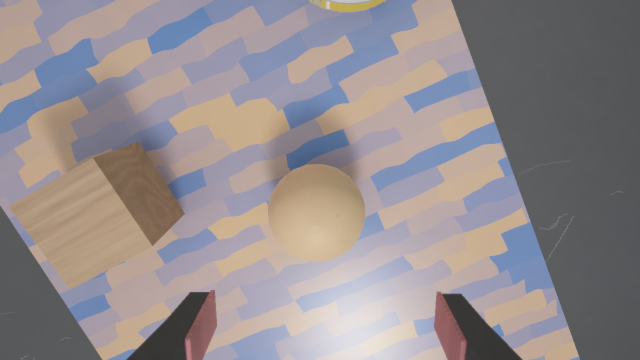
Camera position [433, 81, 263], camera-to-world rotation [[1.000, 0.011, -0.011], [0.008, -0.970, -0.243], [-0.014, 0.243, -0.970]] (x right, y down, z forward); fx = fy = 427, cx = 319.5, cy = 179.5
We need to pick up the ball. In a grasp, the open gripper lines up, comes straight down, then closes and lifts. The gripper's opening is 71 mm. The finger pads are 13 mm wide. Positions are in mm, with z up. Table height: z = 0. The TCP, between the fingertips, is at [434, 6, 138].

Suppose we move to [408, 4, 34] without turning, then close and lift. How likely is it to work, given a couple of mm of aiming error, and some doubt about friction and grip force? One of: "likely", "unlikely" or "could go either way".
unlikely
